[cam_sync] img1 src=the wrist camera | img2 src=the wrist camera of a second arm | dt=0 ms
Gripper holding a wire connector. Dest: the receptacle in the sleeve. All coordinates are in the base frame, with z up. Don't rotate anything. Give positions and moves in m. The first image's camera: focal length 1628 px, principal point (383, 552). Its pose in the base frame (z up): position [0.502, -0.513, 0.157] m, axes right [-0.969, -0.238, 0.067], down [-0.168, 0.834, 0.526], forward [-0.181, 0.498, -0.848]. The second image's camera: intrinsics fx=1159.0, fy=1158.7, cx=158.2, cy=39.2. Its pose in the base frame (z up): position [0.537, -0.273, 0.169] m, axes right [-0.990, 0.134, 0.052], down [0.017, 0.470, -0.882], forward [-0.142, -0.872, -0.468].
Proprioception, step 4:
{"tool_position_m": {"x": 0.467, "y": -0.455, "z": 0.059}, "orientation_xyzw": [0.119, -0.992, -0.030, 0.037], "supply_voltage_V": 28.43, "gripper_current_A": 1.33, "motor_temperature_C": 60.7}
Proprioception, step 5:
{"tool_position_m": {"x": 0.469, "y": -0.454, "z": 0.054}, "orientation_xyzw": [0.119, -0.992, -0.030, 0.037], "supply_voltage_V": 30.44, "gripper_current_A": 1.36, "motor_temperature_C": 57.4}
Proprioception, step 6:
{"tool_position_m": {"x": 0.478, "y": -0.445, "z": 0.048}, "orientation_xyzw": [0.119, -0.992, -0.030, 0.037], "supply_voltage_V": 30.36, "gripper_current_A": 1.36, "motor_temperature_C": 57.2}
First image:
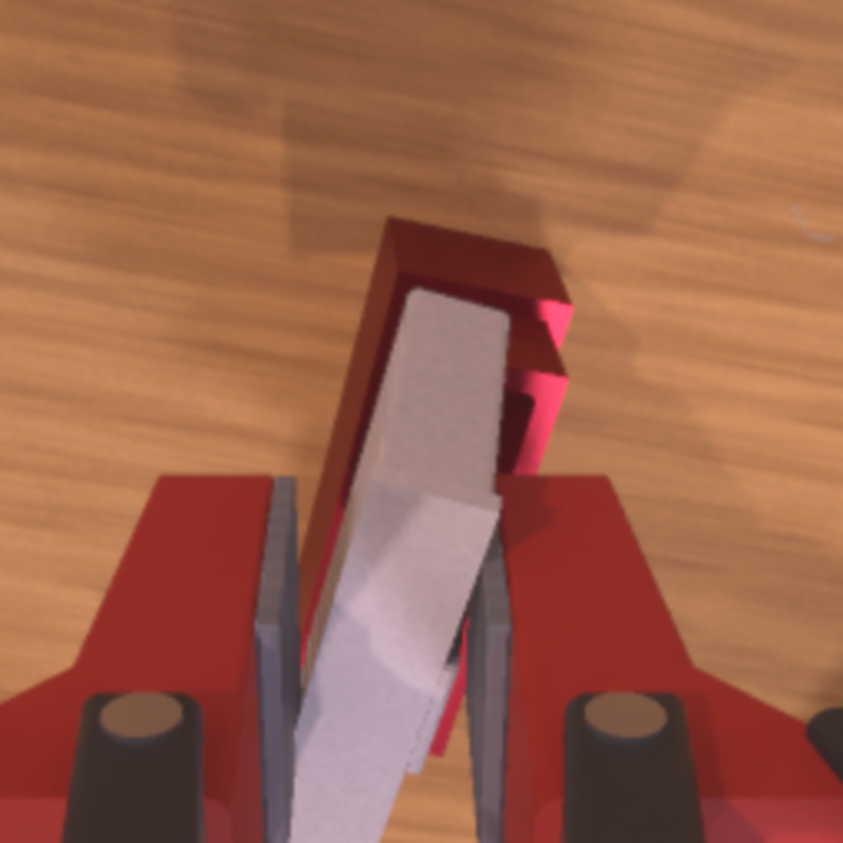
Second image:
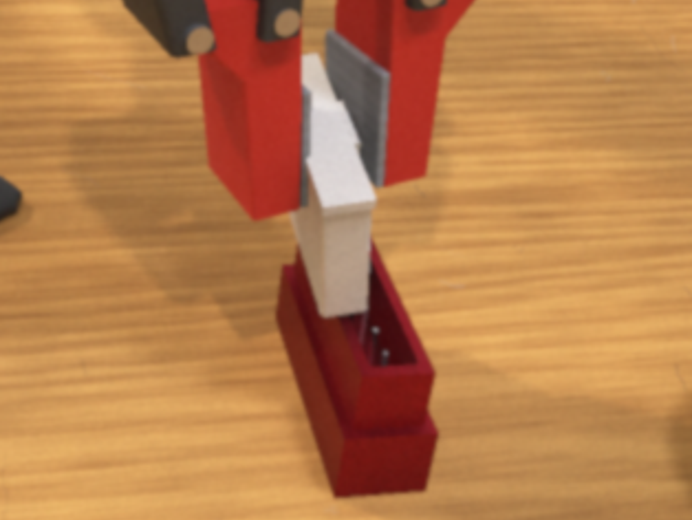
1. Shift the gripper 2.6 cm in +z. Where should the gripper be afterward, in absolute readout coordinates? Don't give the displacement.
{"x": 0.478, "y": -0.445, "z": 0.074}
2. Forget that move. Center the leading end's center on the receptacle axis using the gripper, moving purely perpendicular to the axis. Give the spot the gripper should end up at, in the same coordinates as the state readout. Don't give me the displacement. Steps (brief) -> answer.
Now at {"x": 0.478, "y": -0.445, "z": 0.048}
Move by {"x": -0.006, "y": 0.011, "z": 0.000}
x: 0.478 - 0.006 = 0.472
y: -0.445 + 0.011 = -0.434
z: 0.048 + 0.000 = 0.048
So: {"x": 0.472, "y": -0.434, "z": 0.048}
